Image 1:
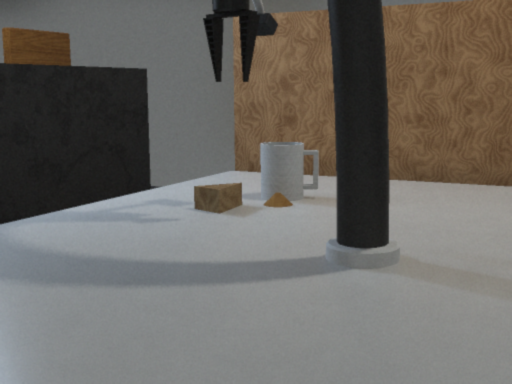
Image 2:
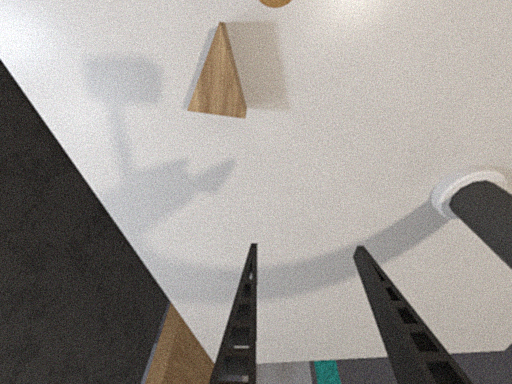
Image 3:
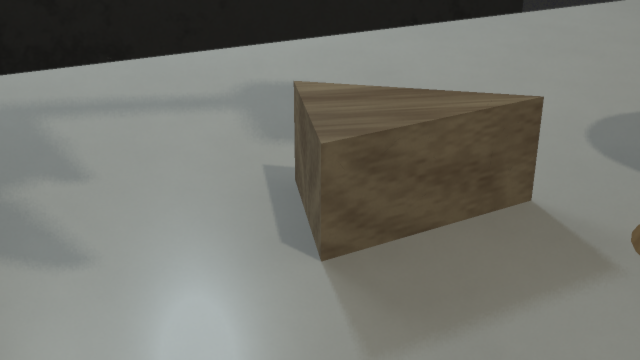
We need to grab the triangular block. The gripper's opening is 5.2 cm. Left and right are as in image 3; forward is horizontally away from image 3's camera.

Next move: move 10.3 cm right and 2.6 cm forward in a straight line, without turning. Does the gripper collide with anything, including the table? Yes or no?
No
